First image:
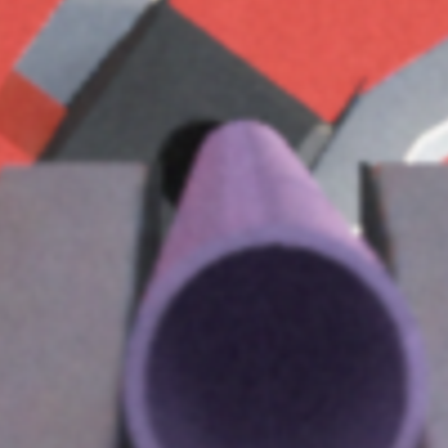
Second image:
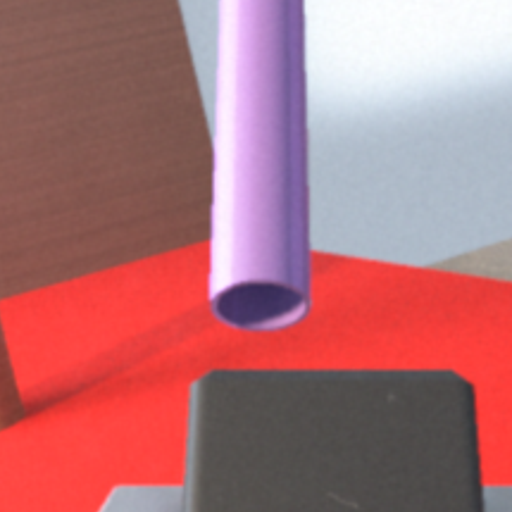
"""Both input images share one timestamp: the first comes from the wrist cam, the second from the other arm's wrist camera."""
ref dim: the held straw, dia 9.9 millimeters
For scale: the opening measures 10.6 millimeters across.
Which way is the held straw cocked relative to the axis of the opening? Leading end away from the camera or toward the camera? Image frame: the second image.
Toward
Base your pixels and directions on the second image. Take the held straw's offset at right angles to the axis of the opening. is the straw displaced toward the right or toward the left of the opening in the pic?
toward the left
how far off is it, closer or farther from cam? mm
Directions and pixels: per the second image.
closer, 2.3 mm
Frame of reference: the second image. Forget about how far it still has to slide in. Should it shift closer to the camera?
No
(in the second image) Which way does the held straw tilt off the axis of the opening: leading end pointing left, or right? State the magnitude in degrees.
Right, 1°
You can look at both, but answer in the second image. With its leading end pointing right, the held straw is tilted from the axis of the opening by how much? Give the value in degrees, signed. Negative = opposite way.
1
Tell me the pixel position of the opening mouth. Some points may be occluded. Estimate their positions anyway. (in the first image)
[203, 168]
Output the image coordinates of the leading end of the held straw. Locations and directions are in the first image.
[244, 170]
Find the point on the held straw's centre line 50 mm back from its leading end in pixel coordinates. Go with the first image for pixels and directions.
[248, 196]
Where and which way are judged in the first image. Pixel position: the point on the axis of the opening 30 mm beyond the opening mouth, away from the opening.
[200, 168]
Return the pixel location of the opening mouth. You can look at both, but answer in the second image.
[297, 416]
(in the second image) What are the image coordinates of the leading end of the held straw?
[260, 306]
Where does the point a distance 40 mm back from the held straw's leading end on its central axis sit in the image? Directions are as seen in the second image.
[262, 12]
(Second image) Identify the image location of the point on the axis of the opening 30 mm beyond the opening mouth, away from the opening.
[299, 159]
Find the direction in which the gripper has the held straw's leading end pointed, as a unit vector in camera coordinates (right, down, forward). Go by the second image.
[0.02, 0.83, -0.56]
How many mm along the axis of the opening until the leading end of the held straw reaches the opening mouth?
10.5 mm
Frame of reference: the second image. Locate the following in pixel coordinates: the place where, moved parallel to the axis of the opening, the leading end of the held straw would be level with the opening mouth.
[258, 405]
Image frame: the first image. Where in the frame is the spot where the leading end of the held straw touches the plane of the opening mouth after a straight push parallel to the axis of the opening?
[243, 170]
